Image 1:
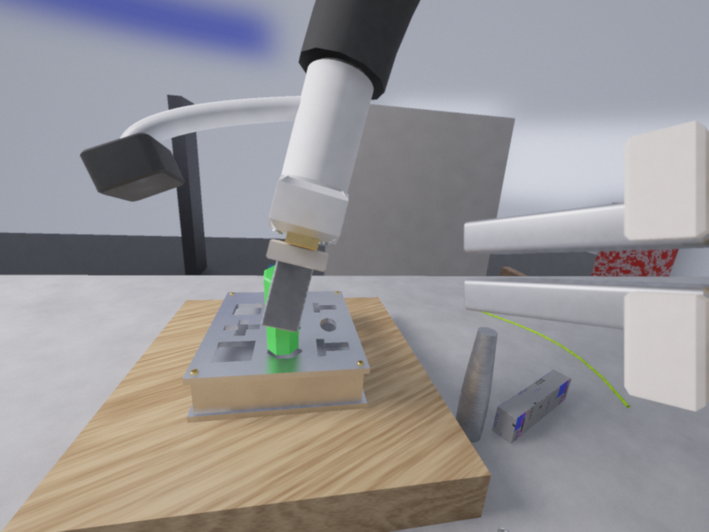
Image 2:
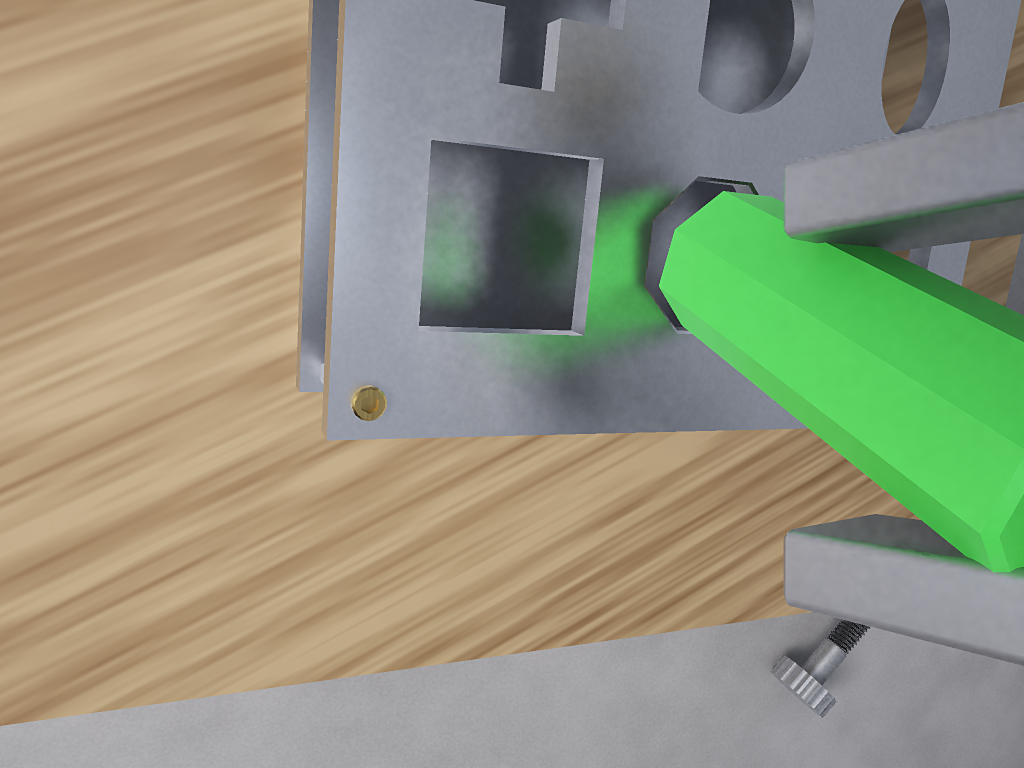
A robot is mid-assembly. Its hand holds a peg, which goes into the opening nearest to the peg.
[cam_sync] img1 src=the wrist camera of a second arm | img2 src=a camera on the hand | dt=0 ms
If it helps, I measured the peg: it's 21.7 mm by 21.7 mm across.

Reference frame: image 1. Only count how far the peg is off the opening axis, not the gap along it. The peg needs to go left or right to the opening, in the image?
Right
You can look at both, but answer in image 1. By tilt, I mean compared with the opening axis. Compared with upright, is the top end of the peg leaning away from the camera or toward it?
toward
